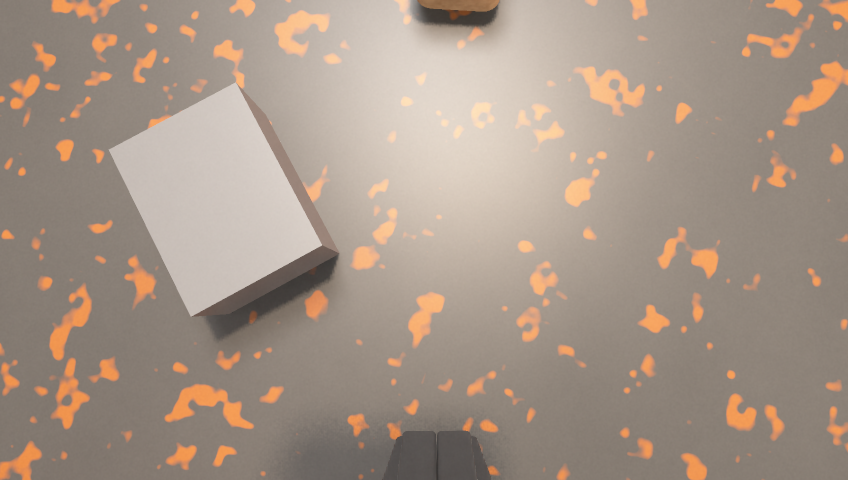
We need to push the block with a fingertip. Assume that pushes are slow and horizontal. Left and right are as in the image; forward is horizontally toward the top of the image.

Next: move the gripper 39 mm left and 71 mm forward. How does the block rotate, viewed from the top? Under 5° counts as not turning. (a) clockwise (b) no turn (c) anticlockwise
c

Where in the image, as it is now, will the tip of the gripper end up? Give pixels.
[278, 177]

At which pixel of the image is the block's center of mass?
[232, 205]

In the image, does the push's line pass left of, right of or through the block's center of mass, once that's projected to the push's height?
Right of it

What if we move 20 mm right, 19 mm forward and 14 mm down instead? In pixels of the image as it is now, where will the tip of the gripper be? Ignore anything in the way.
[513, 386]

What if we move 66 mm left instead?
[154, 477]

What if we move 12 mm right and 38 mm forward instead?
[485, 312]
